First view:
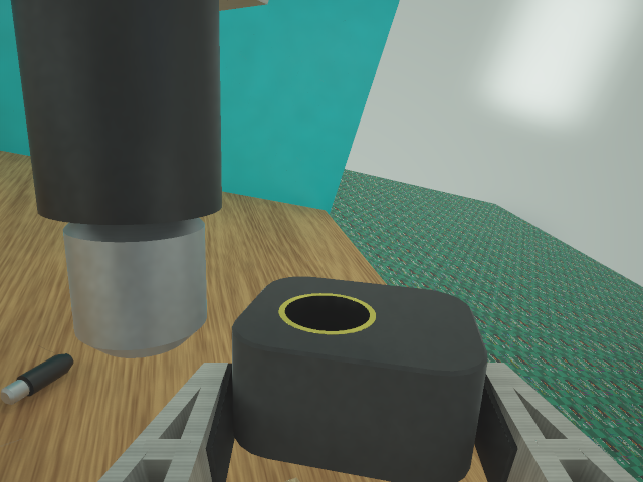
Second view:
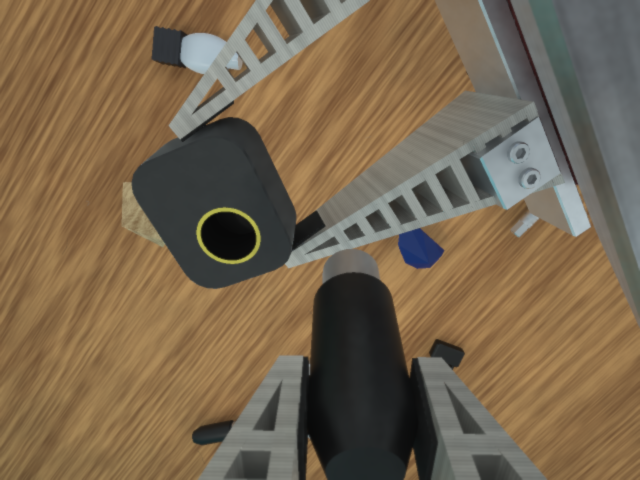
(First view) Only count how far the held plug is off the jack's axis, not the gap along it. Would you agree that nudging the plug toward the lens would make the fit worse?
Yes
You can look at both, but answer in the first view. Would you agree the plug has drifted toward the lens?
Yes
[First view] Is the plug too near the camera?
Yes
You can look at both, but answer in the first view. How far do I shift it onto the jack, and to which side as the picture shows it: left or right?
22.9 mm to the right
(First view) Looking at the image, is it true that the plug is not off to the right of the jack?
Yes
